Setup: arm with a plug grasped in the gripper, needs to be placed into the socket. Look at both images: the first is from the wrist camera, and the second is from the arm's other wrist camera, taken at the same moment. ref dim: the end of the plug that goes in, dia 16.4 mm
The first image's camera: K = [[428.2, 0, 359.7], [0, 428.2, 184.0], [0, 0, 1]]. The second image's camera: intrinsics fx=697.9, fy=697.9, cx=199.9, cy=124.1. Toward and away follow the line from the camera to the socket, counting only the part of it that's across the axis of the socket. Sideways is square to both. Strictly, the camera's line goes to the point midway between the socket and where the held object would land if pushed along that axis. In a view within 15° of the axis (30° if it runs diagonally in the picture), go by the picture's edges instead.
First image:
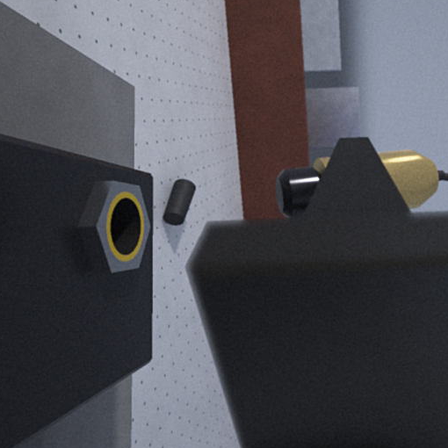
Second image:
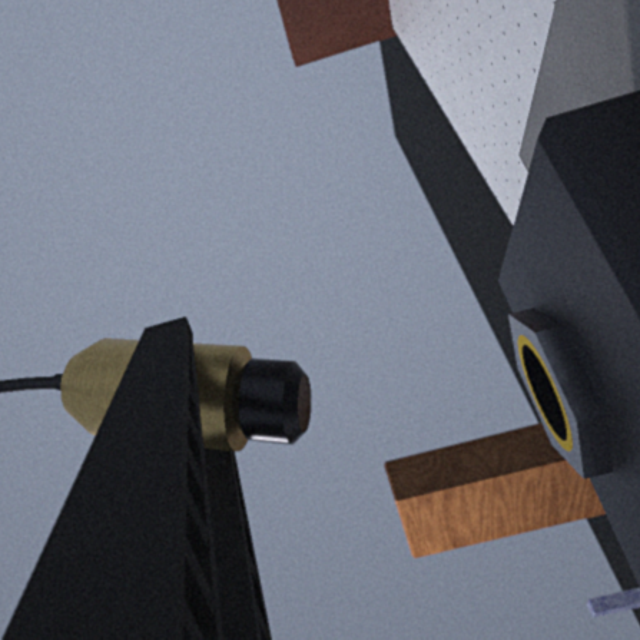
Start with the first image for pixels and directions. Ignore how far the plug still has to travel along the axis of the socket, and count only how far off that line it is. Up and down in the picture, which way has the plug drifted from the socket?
Up
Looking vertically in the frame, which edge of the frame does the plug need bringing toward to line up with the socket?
The bottom edge
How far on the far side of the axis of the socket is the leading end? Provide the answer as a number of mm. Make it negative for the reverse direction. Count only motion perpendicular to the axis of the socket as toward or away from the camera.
10.6
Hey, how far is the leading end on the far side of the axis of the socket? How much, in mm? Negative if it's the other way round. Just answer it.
10.6
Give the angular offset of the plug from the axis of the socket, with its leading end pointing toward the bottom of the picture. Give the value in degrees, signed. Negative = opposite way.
5
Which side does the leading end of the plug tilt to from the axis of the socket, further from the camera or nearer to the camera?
Nearer
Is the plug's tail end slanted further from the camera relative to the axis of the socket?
Yes
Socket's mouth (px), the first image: (126, 226)
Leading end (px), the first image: (279, 195)
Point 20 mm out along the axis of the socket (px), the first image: (194, 223)
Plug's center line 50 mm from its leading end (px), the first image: (416, 178)
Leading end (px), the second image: (305, 402)
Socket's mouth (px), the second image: (543, 391)
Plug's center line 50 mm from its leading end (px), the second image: (95, 385)
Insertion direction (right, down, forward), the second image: [0.95, -0.30, -0.11]
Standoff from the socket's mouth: 43.4 mm
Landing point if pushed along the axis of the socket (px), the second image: (514, 348)
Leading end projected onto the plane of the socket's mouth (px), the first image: (143, 200)
